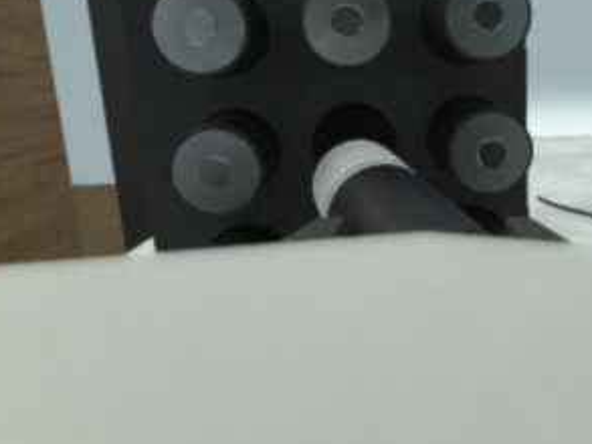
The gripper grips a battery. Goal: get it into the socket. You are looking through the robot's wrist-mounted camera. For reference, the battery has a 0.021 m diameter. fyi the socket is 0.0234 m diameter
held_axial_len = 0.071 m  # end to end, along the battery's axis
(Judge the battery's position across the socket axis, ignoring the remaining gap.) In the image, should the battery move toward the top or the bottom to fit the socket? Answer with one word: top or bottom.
top

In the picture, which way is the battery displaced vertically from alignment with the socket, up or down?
Down

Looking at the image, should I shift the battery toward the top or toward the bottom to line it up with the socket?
Shift it toward the top of the image.

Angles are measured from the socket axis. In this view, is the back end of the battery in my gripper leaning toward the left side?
No
